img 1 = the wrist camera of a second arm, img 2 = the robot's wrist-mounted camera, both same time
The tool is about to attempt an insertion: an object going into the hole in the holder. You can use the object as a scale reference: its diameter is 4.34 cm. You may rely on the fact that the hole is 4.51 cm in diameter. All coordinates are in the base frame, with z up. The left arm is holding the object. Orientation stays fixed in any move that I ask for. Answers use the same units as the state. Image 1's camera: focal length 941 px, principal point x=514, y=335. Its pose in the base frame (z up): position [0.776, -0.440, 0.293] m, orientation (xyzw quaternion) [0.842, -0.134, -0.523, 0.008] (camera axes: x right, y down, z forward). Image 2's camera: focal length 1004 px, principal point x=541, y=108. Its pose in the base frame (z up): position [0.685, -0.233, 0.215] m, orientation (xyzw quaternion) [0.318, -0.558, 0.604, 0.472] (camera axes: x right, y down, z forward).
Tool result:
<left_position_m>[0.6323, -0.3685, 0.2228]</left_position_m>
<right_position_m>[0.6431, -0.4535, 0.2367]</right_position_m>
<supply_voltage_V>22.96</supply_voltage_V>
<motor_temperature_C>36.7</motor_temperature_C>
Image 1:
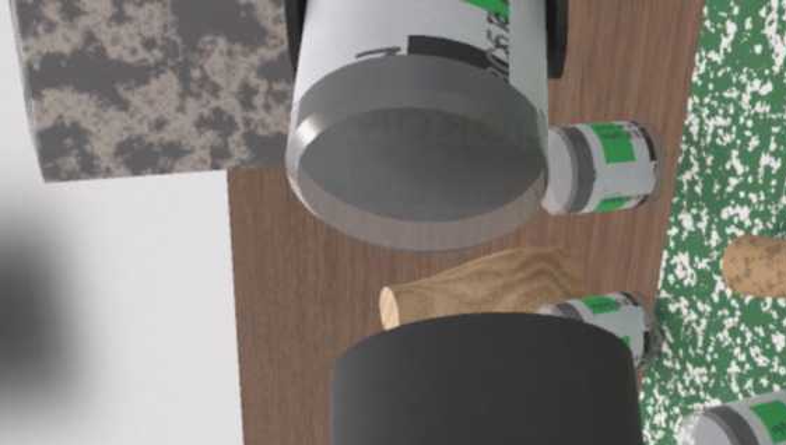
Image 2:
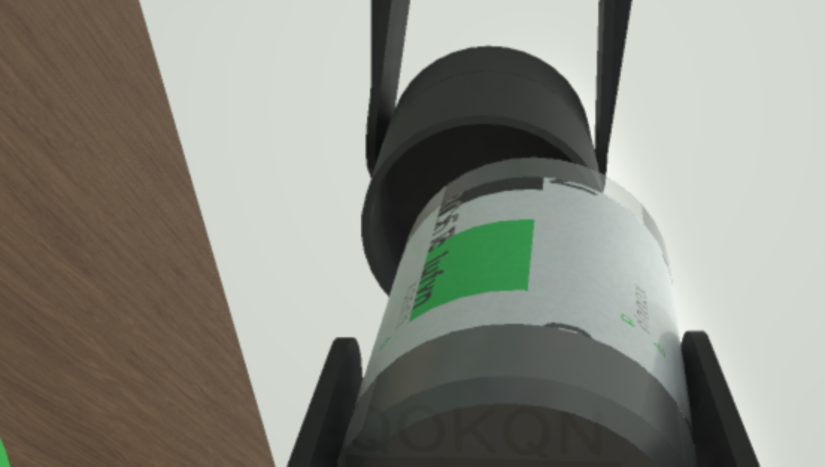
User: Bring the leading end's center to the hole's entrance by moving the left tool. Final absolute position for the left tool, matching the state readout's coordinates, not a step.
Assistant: [0.6338, -0.4013, 0.2198]
